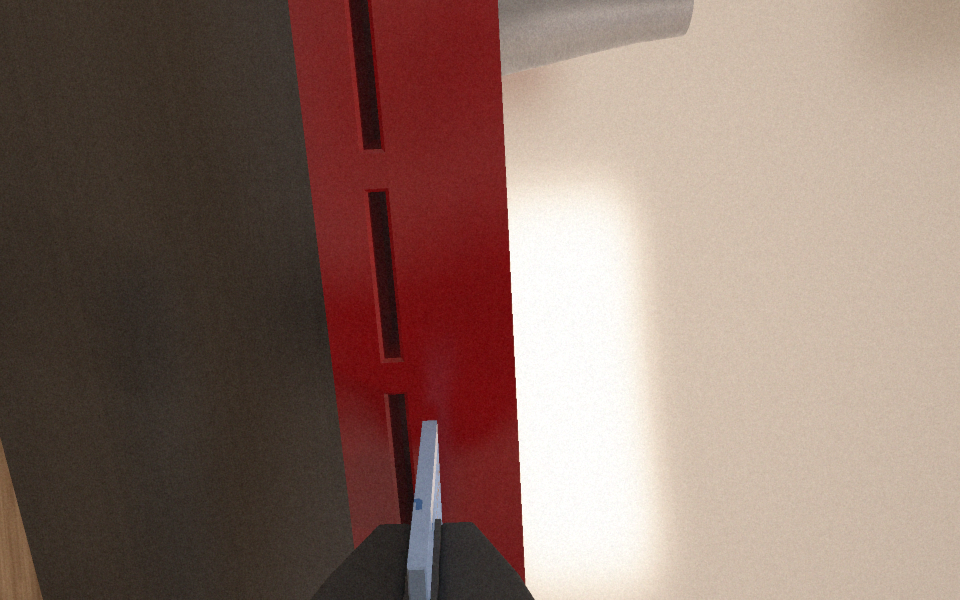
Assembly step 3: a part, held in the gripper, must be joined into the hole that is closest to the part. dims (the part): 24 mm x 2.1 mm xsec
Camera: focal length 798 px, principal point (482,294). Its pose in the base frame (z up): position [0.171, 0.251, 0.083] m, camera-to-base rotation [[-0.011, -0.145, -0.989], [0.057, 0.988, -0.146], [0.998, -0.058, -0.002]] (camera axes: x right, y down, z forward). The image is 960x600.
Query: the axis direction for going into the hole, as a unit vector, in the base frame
[-0.90, -0.43, 0.00]
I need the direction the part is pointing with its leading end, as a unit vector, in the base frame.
[-0.88, -0.48, 0.00]
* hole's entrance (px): (402,469)
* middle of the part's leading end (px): (433,490)
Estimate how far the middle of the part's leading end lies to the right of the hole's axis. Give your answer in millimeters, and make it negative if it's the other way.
+5.0
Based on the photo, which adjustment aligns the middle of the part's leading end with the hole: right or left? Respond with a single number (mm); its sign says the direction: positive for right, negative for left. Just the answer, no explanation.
-5.0
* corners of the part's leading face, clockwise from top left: (422,420), (437,419), (444,556), (430,556)
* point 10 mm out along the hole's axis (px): (397,505)
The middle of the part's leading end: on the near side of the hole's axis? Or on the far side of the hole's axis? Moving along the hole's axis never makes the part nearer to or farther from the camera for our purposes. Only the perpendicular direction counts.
far side
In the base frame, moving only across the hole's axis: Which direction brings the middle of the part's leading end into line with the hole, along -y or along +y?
-y
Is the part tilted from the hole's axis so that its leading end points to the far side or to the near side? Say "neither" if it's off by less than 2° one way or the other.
near side
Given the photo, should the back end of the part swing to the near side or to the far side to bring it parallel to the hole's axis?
near side
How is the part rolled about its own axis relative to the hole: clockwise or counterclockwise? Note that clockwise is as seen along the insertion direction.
clockwise
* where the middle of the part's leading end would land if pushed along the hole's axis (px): (434,483)
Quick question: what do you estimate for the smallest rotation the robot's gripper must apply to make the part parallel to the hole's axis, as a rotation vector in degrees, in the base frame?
[0, 0, -3]
